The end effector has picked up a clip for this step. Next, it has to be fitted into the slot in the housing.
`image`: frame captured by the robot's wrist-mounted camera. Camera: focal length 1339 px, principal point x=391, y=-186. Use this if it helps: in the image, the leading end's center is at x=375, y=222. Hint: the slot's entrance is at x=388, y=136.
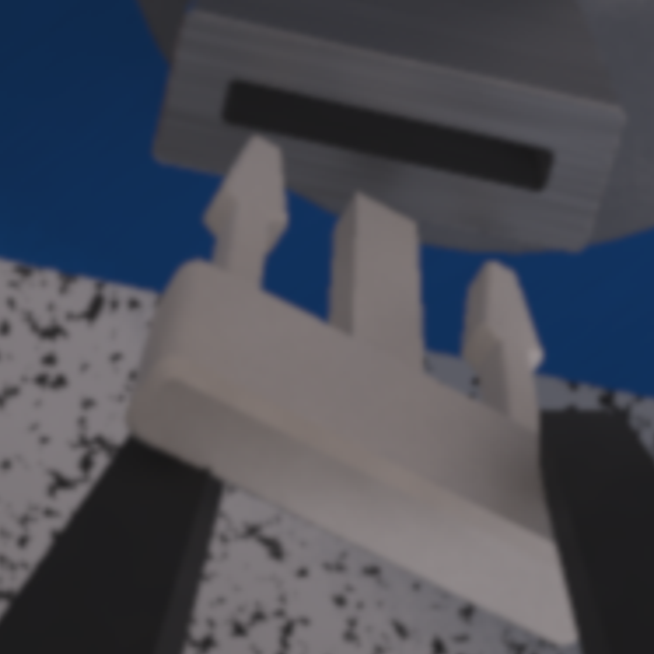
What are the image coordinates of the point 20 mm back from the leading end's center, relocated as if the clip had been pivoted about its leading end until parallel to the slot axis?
x=375, y=344
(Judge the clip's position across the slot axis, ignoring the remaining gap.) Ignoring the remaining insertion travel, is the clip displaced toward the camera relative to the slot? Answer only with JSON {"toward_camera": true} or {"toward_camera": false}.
{"toward_camera": false}
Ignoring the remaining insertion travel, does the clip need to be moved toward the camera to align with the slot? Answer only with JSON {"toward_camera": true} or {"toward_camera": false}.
{"toward_camera": true}
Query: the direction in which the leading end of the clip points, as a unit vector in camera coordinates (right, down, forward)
[-0.01, -0.22, 0.97]
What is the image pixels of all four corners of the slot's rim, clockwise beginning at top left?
x=229, y=76, x=557, y=150, x=544, y=194, x=218, y=122
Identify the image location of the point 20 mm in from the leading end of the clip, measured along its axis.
x=375, y=344
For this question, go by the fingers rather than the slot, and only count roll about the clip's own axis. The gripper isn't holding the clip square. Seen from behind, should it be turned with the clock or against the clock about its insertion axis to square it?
It should be turned against the clock.
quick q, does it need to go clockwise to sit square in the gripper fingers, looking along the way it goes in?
no
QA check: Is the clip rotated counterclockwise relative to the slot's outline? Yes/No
No
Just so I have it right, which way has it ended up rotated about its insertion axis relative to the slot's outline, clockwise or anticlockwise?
Clockwise
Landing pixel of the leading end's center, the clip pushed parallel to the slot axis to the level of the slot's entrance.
x=375, y=193
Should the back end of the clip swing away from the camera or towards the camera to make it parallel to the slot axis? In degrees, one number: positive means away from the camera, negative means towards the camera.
0
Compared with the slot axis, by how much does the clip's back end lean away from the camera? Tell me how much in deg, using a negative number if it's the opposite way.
0
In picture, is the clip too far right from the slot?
No
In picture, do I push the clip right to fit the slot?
Yes
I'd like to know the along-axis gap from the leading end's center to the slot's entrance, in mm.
6
